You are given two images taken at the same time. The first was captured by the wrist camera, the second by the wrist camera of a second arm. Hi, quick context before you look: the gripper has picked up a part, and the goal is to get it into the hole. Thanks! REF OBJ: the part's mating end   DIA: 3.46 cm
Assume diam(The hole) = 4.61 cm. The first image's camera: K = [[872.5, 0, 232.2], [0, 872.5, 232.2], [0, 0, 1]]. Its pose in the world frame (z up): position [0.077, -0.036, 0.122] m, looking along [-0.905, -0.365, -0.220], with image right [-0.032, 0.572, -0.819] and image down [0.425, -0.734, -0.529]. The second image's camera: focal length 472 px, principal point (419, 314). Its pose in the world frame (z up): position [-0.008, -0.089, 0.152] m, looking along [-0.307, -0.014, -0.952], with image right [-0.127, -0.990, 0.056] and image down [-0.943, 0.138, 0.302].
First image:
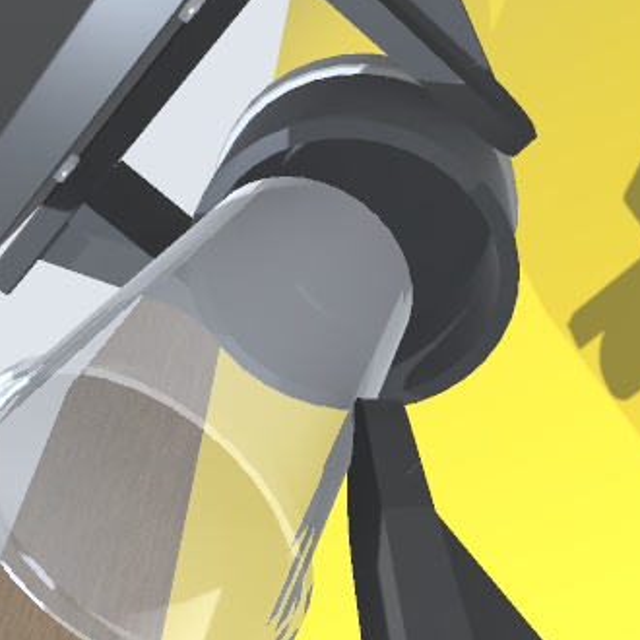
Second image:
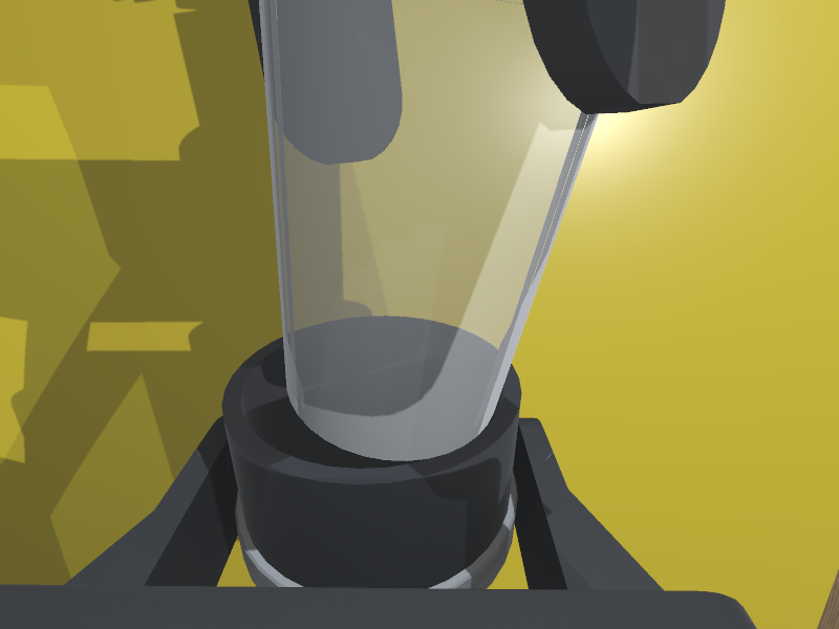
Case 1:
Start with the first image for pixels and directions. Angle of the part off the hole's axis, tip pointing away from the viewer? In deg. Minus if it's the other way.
-2.1
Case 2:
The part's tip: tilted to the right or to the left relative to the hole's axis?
right
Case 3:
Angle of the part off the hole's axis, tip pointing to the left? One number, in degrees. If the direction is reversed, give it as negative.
-11.2
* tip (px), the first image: (300, 281)
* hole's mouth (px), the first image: (346, 276)
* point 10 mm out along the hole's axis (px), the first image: (339, 309)
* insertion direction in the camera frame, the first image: [0.21, -0.44, 0.87]
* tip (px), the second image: (394, 375)
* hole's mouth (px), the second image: (375, 376)
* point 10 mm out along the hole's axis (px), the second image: (373, 327)
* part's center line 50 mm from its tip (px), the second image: (441, 28)
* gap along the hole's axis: 4 mm
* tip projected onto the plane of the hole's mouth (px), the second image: (394, 394)
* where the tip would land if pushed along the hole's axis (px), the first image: (304, 269)
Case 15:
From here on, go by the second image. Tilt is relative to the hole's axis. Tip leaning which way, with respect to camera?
Away from the camera.
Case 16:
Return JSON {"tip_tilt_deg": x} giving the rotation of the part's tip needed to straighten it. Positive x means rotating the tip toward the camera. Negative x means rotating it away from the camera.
{"tip_tilt_deg": 9.4}
